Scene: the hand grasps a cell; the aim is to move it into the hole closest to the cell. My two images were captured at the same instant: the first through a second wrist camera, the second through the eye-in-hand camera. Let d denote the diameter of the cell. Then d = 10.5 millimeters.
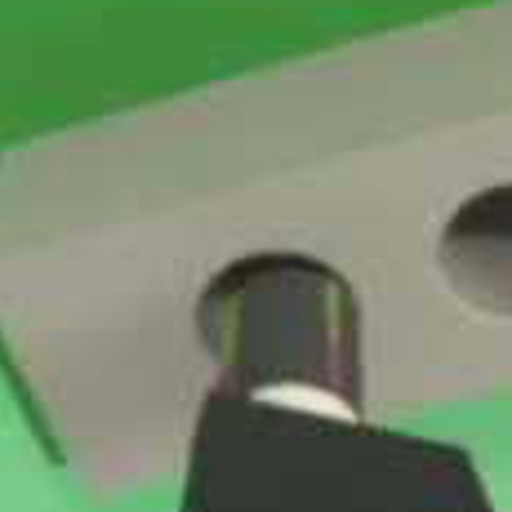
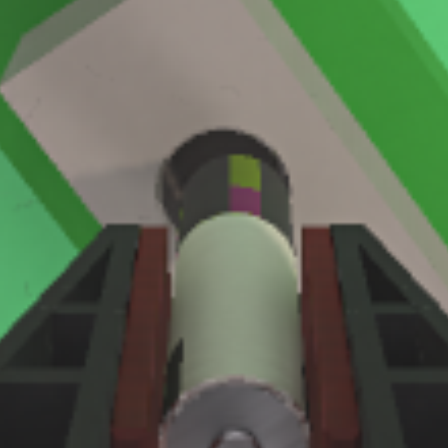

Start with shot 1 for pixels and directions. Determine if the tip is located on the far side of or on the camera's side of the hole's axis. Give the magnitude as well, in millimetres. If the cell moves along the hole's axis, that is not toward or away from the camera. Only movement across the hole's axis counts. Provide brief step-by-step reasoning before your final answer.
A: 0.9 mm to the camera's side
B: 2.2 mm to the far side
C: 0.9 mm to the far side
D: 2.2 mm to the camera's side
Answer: Shot 1: tip at x=291, y=323, hole at x=277, y=321
Shot 2: tip at x=235, y=205, hole at x=222, y=191
Let g be the gap along the axis, d the offset away from shot 1's camera, and s the offset to the right in shot 1
s ≈ 1.1 mm
In shot 1 it looks 0.1 mm out along the axis: 0.57 g + 0.82 d - 0.01 s = 0.1
In shot 2 it looks 1.2 mm across the axis (right is positive): -0.96 d + 0.28 s = 1.2
Solving: g = 1.5 mm, d = -0.9 mm
Answer: A

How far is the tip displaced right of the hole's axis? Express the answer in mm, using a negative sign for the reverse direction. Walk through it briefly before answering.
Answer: Tip at x=291, y=323, hole at x=277, y=321
Gap along the axis ≈ 1.6 mm
Pushed straight in, it lands at x=291, y=311
Its miss has a component of 14.2 px right
Scale that way ≈ 12.95 px/mm
Offset = 14.2 / 12.95 = 1.1 mm
Answer: 1.1

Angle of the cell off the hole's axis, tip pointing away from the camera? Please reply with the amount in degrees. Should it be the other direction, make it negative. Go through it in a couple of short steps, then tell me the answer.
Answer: If it were straight, the cell would be seen about 35° from end-on
It's seen about 35° from end-on
Its back end leans 35 - 35 = 0°
Answer: 0

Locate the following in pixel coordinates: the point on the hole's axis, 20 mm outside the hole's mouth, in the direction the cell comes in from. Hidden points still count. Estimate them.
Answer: x=273, y=488

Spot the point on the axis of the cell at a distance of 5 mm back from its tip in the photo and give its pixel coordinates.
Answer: x=290, y=361

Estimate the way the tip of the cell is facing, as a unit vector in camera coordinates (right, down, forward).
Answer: [-0.02, -0.62, 0.79]

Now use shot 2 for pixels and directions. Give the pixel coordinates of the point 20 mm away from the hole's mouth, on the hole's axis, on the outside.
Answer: x=221, y=279

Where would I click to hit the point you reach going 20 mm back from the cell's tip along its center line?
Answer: x=235, y=296

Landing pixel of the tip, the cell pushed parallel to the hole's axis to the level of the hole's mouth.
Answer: x=235, y=199
